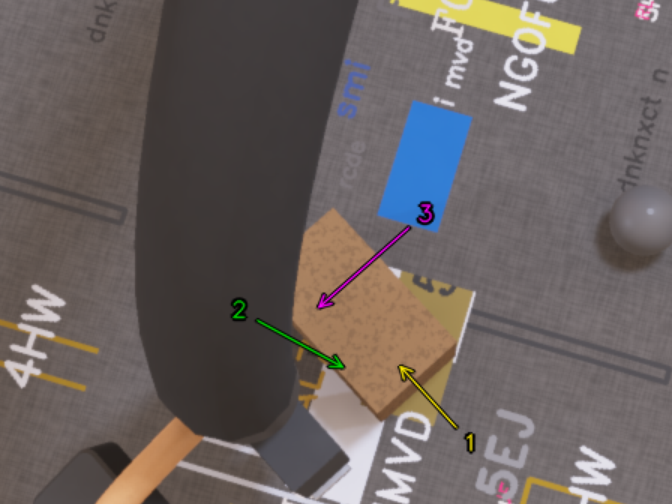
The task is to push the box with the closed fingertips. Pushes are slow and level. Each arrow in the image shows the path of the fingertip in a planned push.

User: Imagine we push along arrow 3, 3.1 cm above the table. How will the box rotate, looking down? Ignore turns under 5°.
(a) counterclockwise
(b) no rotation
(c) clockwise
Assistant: a
